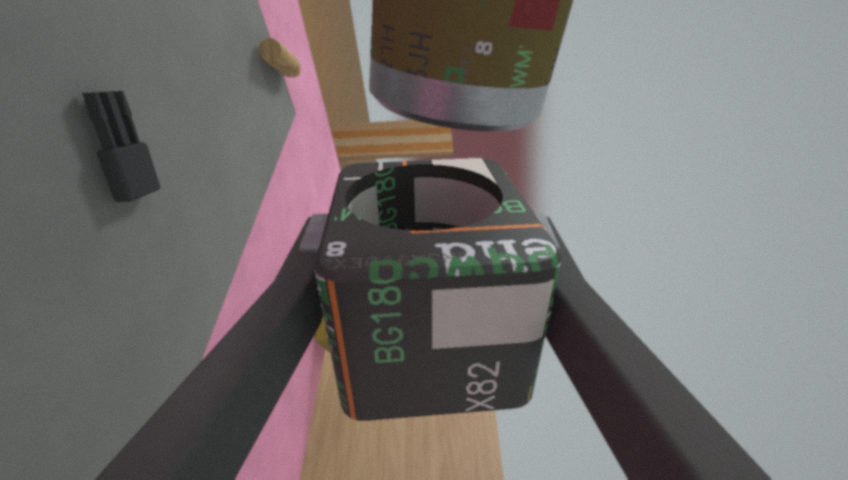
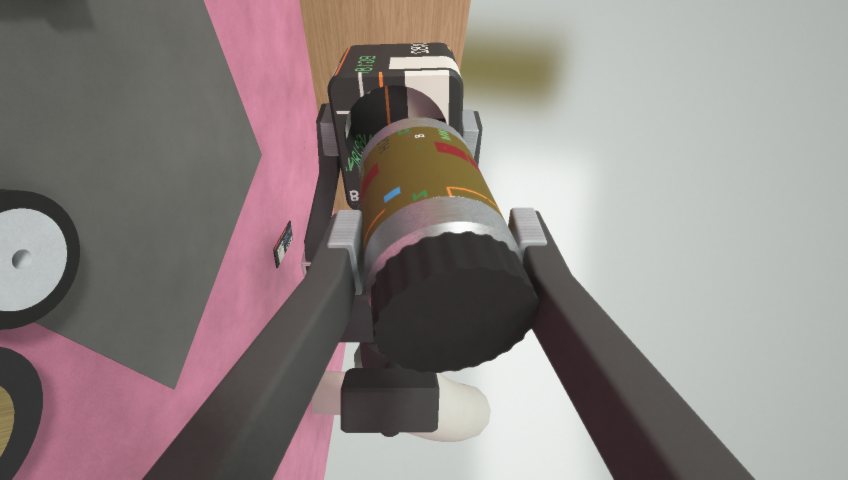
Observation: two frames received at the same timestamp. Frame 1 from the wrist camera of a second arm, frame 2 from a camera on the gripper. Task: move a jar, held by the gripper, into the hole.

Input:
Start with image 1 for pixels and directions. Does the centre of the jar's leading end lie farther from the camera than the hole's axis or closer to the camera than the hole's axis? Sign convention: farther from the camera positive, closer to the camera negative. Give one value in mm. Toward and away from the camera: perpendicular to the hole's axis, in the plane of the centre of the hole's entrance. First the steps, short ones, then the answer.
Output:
Image 1: leading end at (453, 105), hole at (423, 191)
Image 2: leading end at (415, 168), hole at (396, 138)
Let g be the gap along the axis, d the offset away from image 1's camera, and s the offset to the right in image 1
s ≈ 7.9 mm
In image 1 it looks 21.7 mm out along the axis: 0.91 g + 0.42 d - 0.02 s = 21.7
In image 2 it looks 10.5 mm out along the axis: 0.41 g - 0.91 d - 0.01 s = 10.5
Solving: g = 24.3 mm, d = -0.7 mm
Answer: -0.7
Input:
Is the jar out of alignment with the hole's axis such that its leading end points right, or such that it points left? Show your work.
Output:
Leading end at (453, 105)
20 mm back along its center line: (468, 15)
If it were straight, that would be at (456, 14)
The difference has a component of 11.5 px right
At about 4.42 px/mm, that's 11.5 / 4.42 = 2.6 mm
Its rear end leans asin(2.6 / 20) = 7° that way, so its leading end points left
Answer: Left
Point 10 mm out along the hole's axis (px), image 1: (423, 158)
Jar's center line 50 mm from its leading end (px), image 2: (438, 256)
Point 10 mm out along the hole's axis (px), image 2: (396, 148)
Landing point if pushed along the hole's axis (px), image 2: (414, 141)
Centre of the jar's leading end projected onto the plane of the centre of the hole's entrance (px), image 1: (451, 193)
